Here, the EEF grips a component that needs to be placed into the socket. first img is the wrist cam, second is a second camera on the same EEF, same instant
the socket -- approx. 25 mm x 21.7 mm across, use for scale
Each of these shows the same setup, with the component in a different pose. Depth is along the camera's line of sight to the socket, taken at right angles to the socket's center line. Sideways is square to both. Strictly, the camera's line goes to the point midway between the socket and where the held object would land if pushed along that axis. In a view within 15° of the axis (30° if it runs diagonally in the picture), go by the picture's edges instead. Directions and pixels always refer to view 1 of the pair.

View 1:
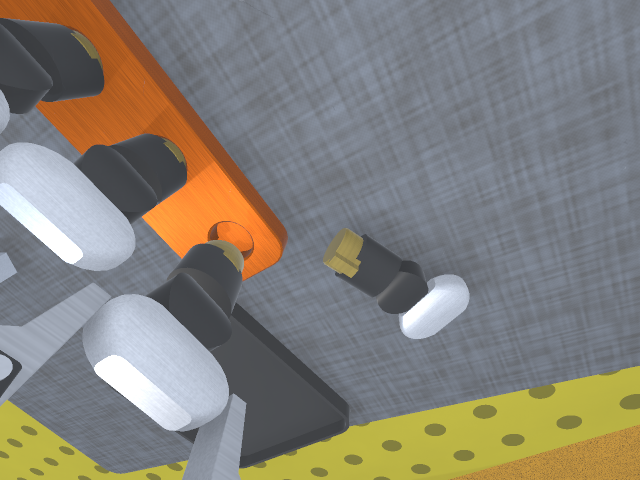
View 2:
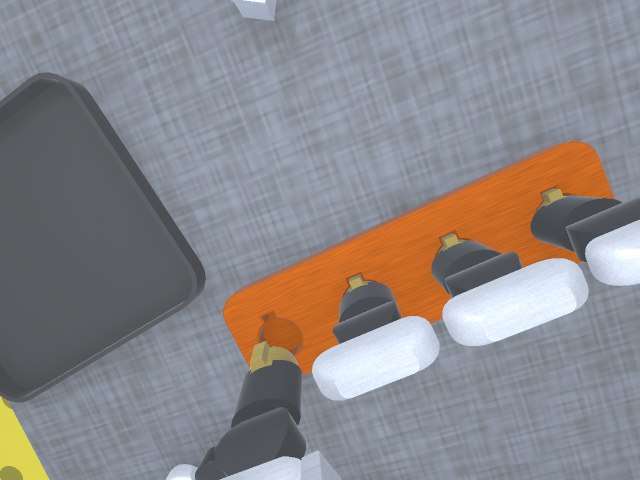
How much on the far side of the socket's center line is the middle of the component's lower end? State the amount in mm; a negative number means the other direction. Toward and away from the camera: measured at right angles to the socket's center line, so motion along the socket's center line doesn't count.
-3.0
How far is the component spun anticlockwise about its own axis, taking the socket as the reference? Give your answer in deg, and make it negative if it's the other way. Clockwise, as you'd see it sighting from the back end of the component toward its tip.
-1.1
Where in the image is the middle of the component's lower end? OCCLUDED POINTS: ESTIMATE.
(220, 260)
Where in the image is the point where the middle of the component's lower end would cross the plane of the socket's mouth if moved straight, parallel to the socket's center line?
(235, 239)
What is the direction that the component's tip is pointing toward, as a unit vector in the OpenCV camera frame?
[-0.04, -0.40, 0.92]

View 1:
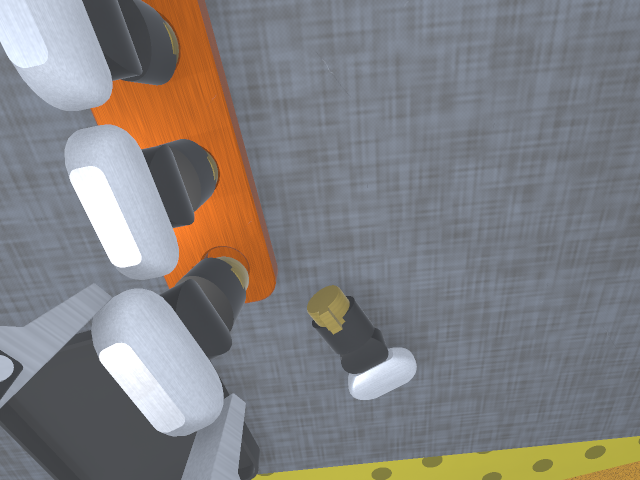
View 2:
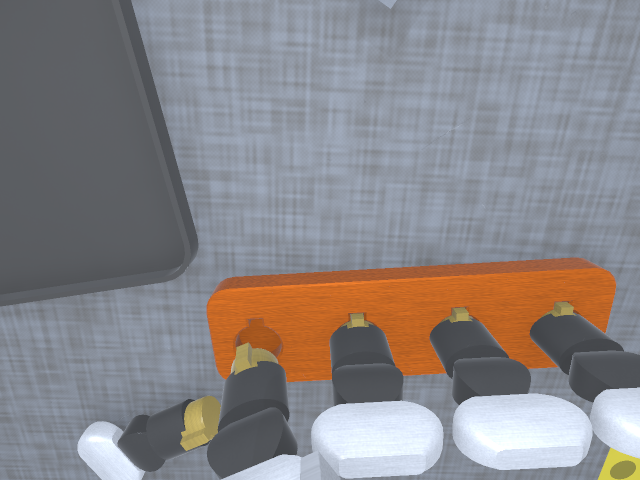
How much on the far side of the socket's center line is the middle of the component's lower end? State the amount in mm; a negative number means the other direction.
-2.0
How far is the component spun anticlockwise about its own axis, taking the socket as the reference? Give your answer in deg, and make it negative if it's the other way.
+16.7
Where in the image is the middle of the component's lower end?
(226, 277)
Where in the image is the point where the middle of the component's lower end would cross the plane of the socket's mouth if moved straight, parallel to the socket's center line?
(231, 267)
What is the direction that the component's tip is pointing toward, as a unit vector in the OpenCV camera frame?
[-0.01, -0.27, 0.96]

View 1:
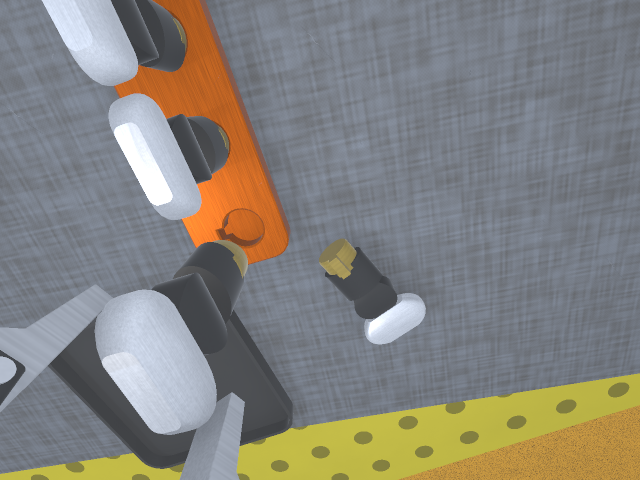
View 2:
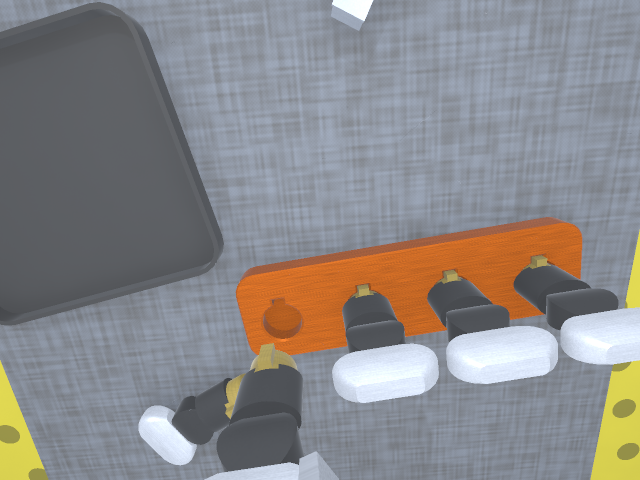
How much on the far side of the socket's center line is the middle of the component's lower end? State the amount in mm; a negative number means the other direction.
+0.3
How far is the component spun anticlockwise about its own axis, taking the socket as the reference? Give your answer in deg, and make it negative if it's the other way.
0.0
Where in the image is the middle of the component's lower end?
(224, 260)
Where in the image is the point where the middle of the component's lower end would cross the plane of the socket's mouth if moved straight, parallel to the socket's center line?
(243, 229)
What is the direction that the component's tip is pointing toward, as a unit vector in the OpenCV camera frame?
[-0.01, -0.40, 0.92]

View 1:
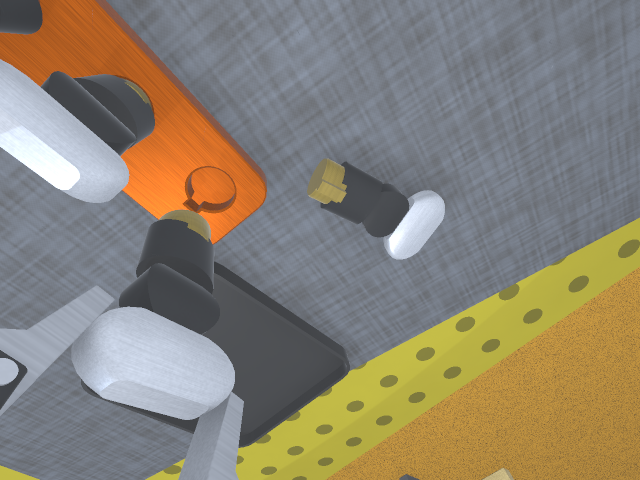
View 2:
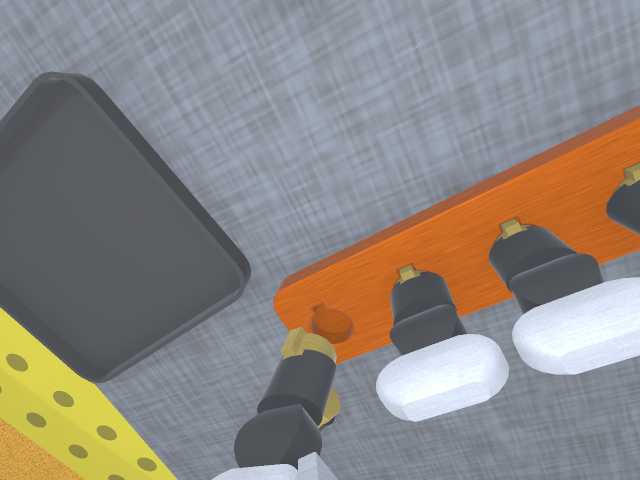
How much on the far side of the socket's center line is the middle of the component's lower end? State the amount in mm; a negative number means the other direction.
+9.4
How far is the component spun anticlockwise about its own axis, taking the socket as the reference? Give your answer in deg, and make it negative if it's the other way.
0.0
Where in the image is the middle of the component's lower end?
(184, 230)
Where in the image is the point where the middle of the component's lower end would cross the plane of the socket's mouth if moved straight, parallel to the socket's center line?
(197, 203)
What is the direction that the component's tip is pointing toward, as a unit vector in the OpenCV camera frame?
[-0.23, -0.61, 0.76]

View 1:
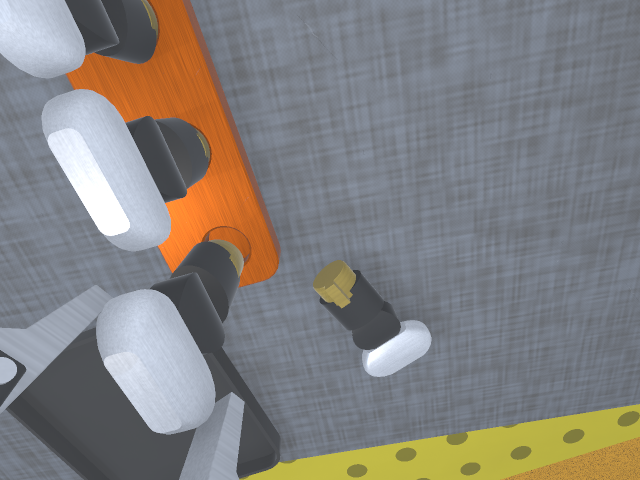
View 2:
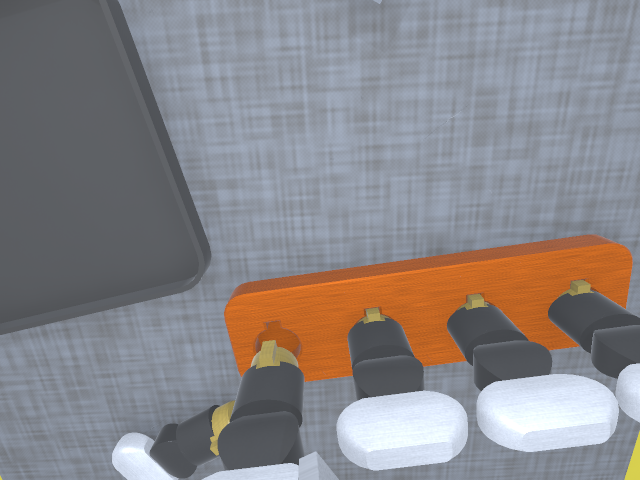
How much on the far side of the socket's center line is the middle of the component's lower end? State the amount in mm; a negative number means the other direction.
-0.1
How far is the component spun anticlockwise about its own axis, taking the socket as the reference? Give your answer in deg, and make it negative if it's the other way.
0.0
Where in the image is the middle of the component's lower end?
(220, 260)
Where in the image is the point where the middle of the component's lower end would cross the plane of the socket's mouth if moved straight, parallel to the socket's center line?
(226, 249)
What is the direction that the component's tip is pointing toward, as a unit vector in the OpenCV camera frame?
[-0.04, -0.40, 0.92]

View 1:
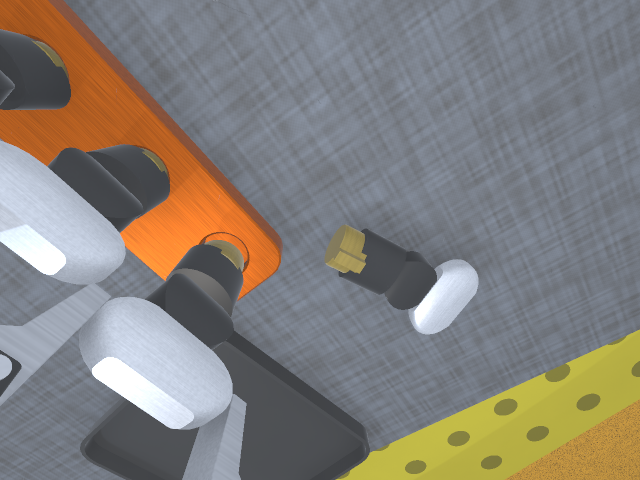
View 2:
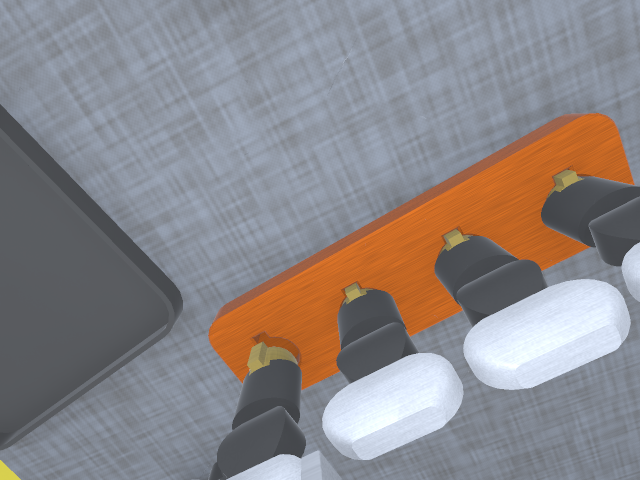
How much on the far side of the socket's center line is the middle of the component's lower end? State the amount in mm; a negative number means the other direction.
0.0
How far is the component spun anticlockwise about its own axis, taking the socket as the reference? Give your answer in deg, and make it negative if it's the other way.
0.0
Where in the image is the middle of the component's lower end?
(220, 260)
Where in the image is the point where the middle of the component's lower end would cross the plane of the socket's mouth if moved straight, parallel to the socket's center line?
(223, 256)
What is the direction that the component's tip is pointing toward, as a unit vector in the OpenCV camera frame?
[-0.04, -0.40, 0.92]
